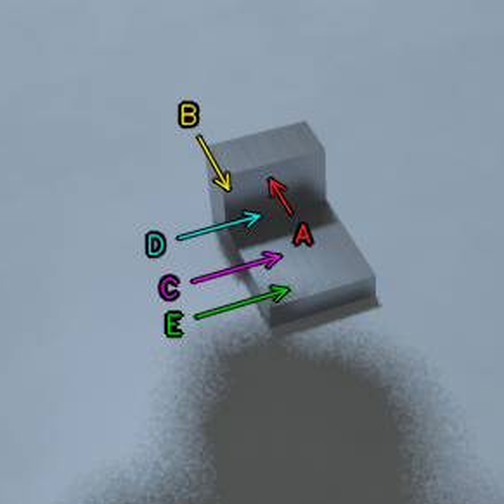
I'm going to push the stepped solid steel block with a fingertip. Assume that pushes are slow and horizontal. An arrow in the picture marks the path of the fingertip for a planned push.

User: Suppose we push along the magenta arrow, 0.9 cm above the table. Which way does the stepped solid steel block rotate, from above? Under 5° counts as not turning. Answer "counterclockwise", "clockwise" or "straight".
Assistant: counterclockwise
